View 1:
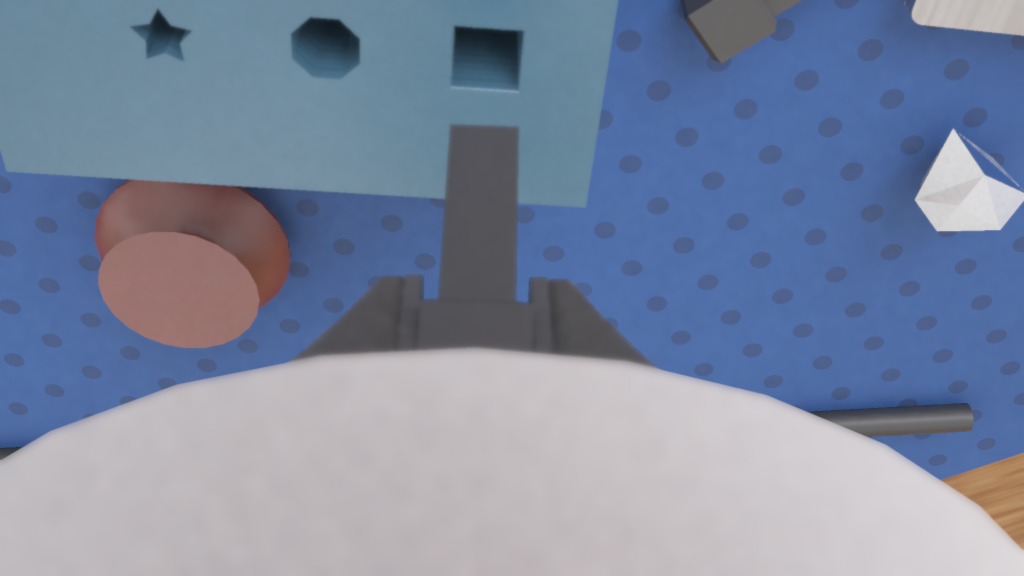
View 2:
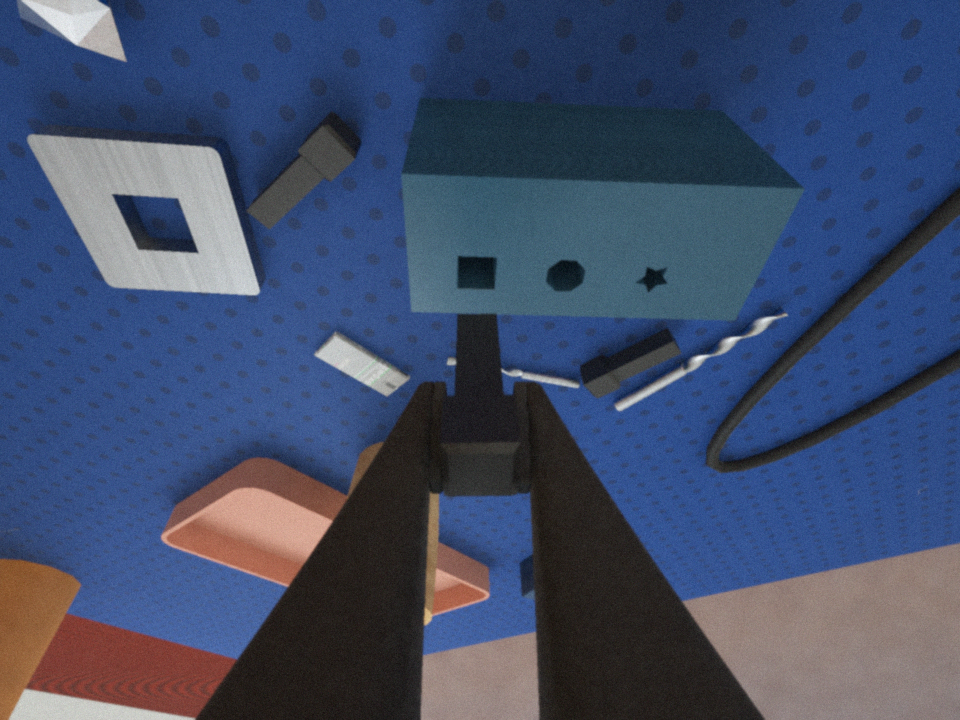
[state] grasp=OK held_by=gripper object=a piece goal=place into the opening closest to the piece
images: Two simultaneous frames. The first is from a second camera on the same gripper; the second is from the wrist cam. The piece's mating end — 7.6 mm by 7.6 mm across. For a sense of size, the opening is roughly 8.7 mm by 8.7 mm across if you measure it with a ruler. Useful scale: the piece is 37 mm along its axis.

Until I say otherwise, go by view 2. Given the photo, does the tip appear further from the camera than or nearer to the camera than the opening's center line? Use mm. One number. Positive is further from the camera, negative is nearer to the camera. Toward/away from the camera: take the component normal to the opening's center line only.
0
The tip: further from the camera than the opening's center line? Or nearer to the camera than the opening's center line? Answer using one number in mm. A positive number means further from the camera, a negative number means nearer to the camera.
0
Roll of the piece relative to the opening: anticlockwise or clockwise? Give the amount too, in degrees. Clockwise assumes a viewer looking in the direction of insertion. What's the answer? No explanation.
2° anticlockwise
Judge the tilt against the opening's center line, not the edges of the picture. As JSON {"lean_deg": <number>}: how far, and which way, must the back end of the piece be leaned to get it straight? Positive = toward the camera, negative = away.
{"lean_deg": -9}
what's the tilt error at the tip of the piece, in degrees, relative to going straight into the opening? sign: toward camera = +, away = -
-9°
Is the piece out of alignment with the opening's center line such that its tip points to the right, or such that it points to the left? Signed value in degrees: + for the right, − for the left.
-1
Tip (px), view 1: (484, 150)
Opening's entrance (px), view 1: (486, 59)
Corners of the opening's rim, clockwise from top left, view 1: (454, 26), (524, 31), (518, 91), (451, 87)
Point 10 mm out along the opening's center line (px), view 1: (485, 103)
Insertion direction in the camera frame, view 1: [0.00, -0.67, 0.74]
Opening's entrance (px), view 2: (476, 273)
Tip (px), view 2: (477, 330)
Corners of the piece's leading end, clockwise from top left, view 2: (457, 314), (496, 313), (496, 346), (458, 346)
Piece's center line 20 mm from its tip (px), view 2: (478, 395)
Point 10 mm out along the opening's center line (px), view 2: (476, 300)
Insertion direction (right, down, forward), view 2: [-0.01, -0.70, 0.71]
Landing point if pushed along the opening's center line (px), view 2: (476, 273)
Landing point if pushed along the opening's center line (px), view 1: (486, 60)
